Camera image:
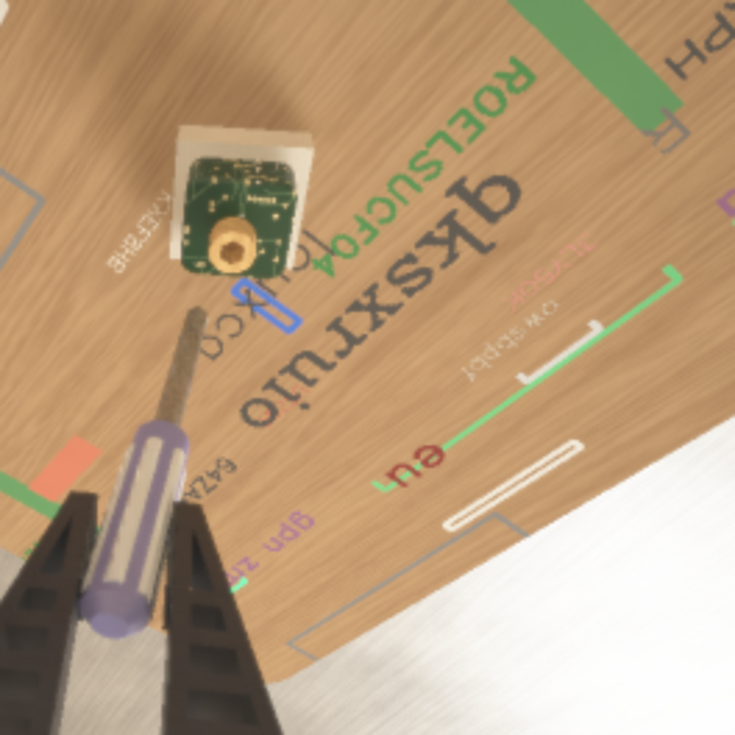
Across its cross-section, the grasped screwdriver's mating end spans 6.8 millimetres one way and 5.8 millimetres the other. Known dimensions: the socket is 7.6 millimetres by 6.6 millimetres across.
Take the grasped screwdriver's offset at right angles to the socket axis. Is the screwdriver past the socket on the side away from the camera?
Yes
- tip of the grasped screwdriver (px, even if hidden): (197, 315)
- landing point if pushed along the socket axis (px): (198, 309)
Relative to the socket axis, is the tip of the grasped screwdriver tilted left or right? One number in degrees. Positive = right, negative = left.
5
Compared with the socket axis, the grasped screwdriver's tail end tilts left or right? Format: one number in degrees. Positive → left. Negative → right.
5
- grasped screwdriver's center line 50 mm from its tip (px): (168, 419)
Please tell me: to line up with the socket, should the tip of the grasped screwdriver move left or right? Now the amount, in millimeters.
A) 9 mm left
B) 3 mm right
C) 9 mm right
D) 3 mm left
C
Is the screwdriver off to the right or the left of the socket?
It's off to the left.
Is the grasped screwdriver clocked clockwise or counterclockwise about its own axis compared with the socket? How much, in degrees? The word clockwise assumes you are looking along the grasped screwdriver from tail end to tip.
Unclear from this view: somewhere between 25 deg clockwise and 4 deg counterclockwise. I'd look again from closer, or from another side.
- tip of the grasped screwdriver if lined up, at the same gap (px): (232, 258)
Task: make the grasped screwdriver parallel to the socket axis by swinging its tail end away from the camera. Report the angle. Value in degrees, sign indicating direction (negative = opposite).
0
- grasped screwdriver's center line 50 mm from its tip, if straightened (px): (187, 422)
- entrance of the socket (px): (232, 252)
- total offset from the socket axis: 21 mm
